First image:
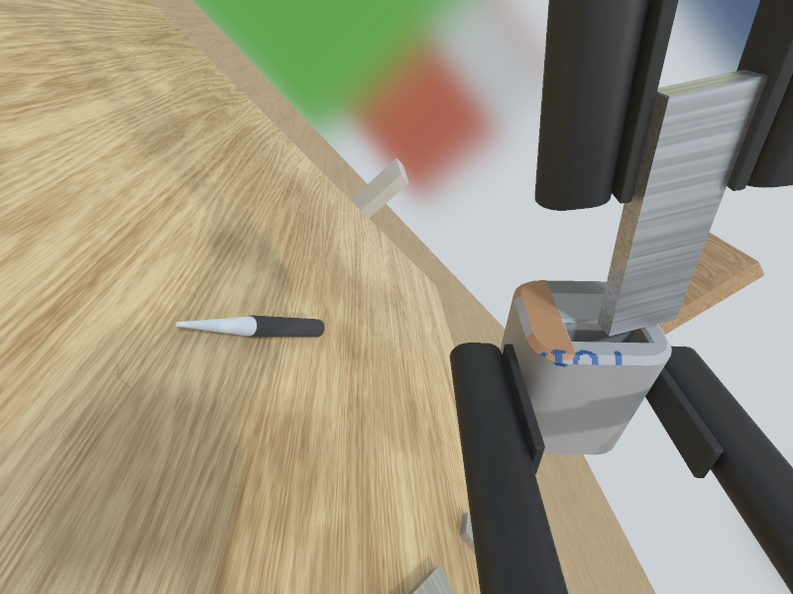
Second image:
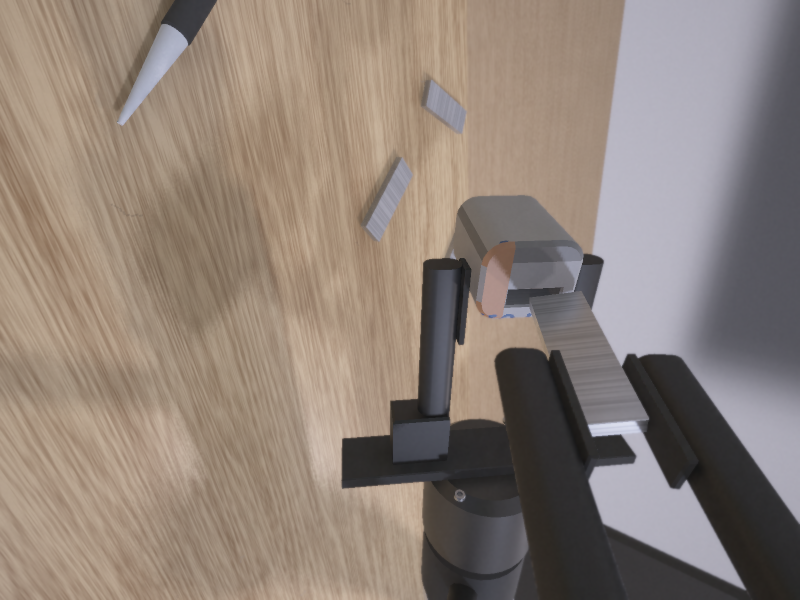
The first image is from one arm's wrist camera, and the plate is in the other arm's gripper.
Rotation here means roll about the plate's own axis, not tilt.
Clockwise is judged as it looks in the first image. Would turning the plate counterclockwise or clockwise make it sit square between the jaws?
clockwise

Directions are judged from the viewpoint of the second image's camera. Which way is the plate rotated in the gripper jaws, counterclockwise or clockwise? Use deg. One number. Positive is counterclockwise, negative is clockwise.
12

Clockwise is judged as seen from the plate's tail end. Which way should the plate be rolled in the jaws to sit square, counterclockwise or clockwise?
clockwise
